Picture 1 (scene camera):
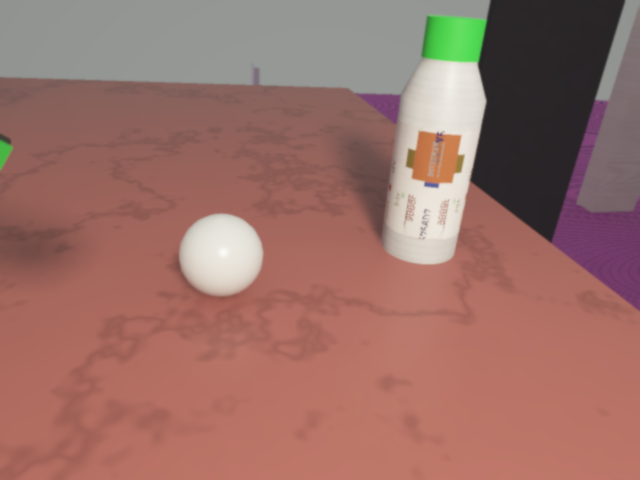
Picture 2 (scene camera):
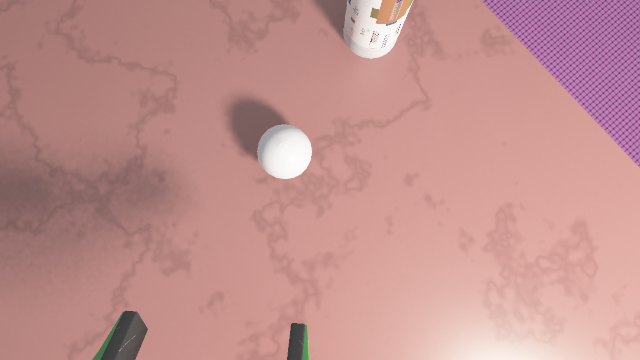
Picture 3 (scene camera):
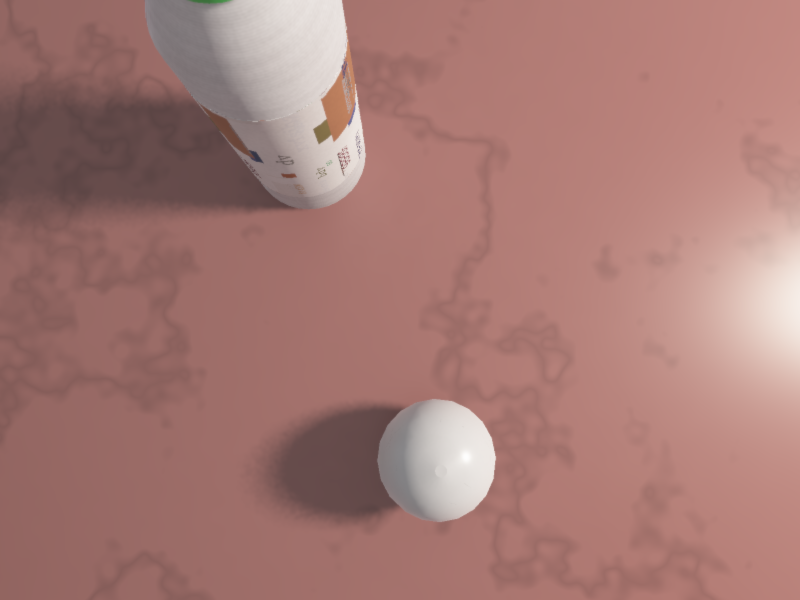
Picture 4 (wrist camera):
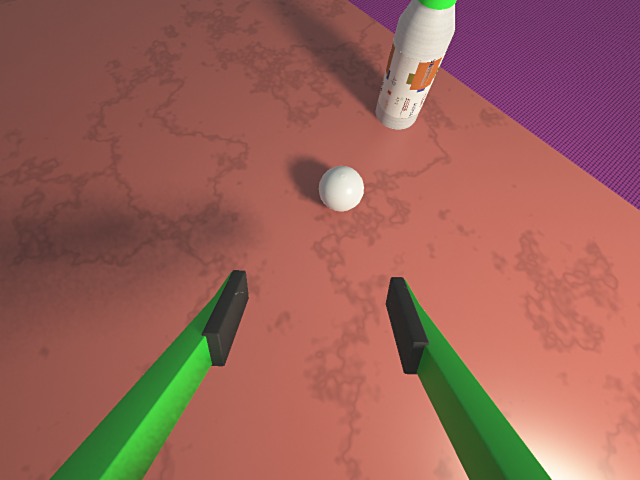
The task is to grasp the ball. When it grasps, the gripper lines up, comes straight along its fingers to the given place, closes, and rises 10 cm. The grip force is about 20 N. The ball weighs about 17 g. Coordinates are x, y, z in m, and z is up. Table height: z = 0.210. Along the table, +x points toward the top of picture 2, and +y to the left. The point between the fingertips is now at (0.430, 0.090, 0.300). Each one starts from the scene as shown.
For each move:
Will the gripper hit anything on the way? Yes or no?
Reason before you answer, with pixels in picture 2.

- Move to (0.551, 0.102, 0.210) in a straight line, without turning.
Path of the gripper's tip: (217, 325) to (240, 127)
Height above the table: 0.090 m to 0.000 m
After 0.105 m, a finger hits the ball at (287, 170).
Answer: Yes

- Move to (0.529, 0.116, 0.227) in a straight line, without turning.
Path of the gripper's tip: (217, 325) to (215, 152)
Height above the table: 0.090 m to 0.017 m
After 0.107 m, a finger hits the ball at (277, 170).
Answer: Yes
